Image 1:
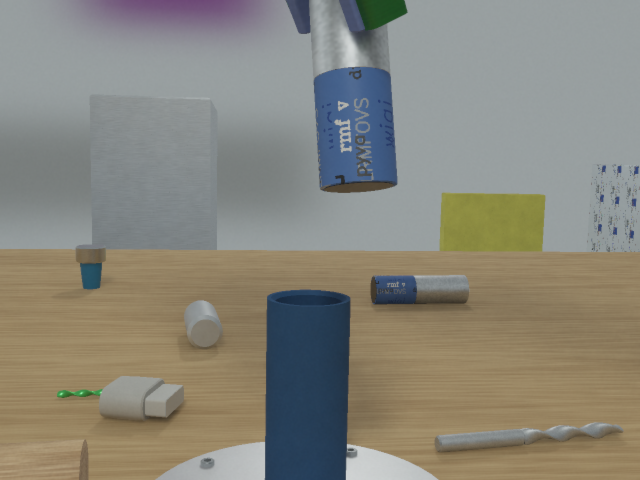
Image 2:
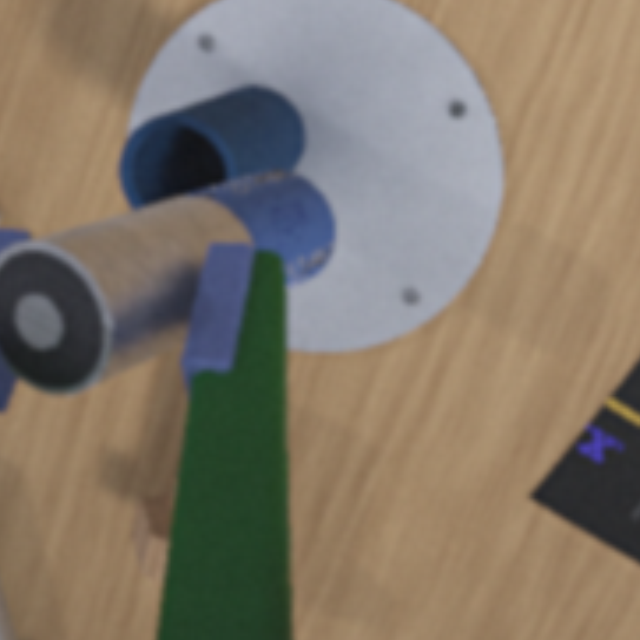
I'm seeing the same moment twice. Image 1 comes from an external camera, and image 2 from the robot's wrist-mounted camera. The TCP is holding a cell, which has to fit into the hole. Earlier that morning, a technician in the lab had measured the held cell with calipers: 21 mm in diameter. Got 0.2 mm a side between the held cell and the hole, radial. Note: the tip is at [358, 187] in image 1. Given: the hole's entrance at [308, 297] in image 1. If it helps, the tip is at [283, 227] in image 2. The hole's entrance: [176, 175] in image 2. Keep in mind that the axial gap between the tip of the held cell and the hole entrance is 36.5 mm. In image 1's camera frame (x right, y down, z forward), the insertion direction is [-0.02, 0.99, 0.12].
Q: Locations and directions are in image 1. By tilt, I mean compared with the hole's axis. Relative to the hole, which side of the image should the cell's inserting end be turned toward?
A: Left

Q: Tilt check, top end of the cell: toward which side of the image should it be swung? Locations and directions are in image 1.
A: Right

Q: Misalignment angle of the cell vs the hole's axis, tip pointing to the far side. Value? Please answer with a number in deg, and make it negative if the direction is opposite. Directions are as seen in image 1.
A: -11

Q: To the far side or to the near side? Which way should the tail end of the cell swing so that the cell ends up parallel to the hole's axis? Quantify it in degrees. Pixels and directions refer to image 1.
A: near side, 11°
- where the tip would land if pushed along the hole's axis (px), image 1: [355, 320]
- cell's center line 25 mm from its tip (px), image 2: [213, 255]
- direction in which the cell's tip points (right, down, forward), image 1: [0.06, 1.00, -0.07]

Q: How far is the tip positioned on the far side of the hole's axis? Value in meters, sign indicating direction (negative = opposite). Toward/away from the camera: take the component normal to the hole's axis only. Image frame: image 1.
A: -0.0296

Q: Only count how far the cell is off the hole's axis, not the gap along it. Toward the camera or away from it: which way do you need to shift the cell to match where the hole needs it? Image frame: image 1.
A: Away
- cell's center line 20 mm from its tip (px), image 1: [354, 114]
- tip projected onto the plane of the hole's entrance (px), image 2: [328, 189]
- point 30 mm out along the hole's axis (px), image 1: [310, 203]
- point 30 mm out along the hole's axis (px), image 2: [124, 201]

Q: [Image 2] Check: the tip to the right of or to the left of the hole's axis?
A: right

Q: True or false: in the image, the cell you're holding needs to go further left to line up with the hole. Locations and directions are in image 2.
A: True
